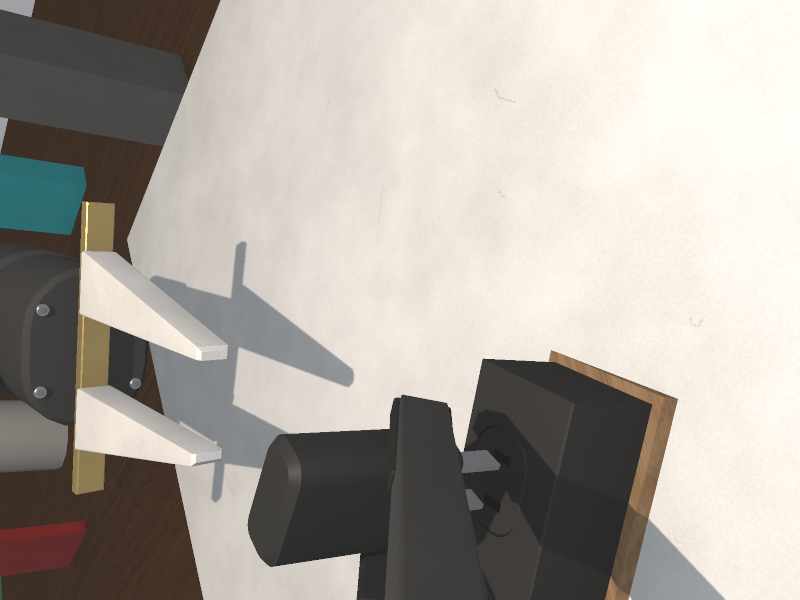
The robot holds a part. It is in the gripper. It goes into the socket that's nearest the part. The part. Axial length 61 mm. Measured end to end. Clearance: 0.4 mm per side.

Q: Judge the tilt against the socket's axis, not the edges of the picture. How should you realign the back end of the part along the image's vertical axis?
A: Tilt it up
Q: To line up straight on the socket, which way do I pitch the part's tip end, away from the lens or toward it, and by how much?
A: Toward the lens, 2°
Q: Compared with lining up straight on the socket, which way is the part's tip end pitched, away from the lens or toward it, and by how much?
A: Away from the lens, 2°
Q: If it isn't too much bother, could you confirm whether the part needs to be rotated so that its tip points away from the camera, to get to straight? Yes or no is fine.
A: No
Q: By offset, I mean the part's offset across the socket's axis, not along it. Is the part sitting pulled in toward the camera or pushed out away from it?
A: Pulled in toward the camera, 2 mm.
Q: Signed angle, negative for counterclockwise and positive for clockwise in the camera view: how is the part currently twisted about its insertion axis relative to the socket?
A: 15°
